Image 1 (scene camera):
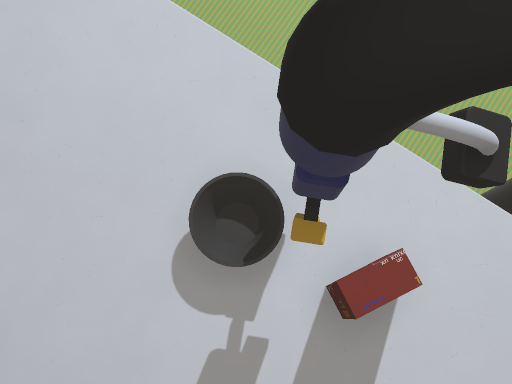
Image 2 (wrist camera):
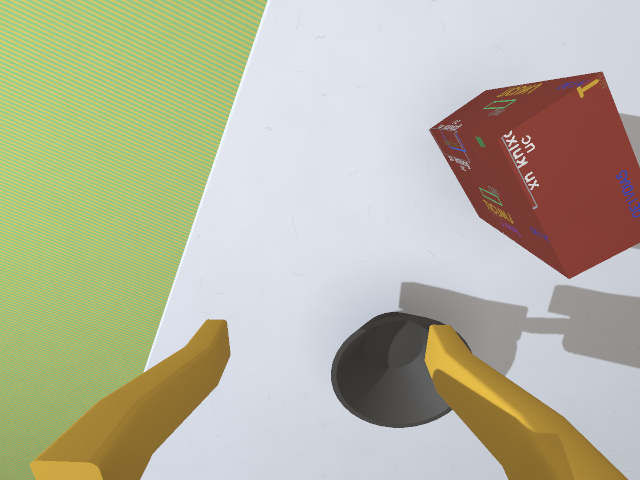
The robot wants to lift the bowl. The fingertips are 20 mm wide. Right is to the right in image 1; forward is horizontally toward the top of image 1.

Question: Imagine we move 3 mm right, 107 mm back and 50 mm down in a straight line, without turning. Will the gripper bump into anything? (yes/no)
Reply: no
